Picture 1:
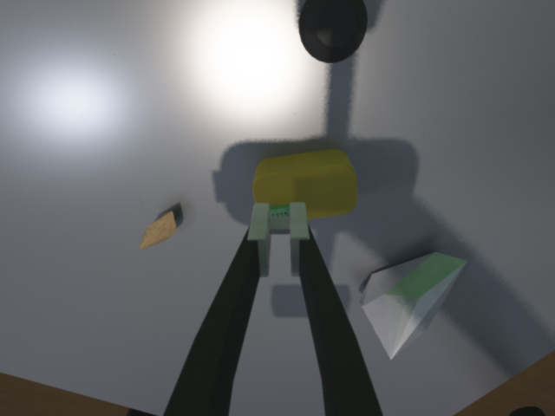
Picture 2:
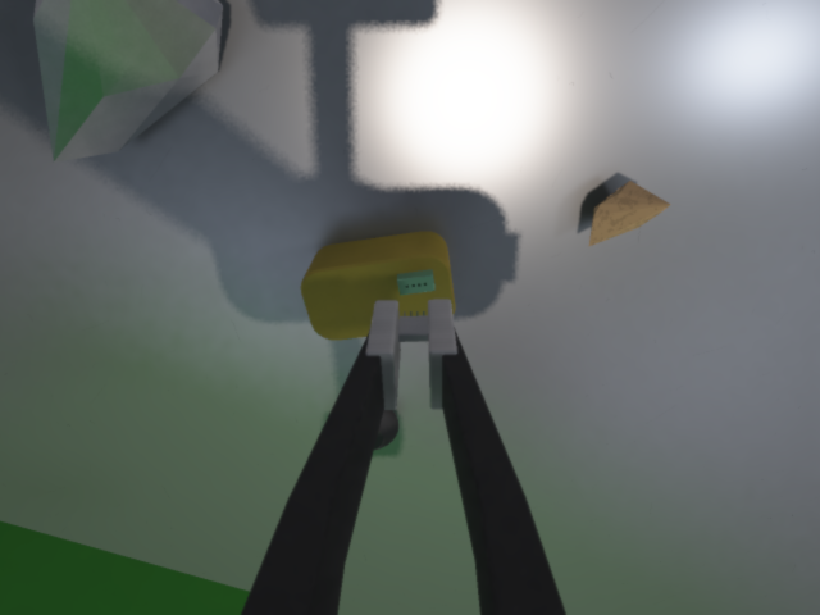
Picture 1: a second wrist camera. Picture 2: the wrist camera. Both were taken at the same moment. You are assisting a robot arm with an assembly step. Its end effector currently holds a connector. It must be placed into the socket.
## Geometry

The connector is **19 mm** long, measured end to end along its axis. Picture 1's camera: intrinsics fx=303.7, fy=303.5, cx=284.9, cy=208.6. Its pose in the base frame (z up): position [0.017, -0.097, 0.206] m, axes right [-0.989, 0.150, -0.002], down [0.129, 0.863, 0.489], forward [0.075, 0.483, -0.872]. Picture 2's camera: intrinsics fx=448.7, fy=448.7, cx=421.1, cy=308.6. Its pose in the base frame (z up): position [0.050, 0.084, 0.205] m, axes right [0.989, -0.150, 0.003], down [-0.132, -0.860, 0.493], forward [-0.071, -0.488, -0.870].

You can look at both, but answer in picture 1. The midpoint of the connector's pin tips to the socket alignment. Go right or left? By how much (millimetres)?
left, 0.5 mm
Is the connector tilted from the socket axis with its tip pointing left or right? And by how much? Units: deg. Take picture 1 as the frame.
0°
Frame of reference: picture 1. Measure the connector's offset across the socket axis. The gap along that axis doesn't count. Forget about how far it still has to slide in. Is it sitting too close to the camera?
Yes
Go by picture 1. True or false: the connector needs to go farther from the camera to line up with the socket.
True
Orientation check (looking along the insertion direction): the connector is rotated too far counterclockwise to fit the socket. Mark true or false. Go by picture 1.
False
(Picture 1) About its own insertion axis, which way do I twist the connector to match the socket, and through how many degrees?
Counterclockwise, through 7 degrees.
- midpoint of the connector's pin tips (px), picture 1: (280, 214)
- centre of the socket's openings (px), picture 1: (279, 214)
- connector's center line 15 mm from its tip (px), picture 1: (280, 227)
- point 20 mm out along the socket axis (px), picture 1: (278, 231)
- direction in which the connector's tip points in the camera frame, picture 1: [0.00, -0.49, 0.87]
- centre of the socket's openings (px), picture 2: (416, 285)
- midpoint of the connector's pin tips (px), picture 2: (414, 312)
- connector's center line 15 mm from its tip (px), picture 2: (413, 332)
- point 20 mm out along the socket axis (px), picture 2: (415, 309)
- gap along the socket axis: 11.3 mm
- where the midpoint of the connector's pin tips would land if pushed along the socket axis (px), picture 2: (414, 299)
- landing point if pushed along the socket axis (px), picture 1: (280, 205)
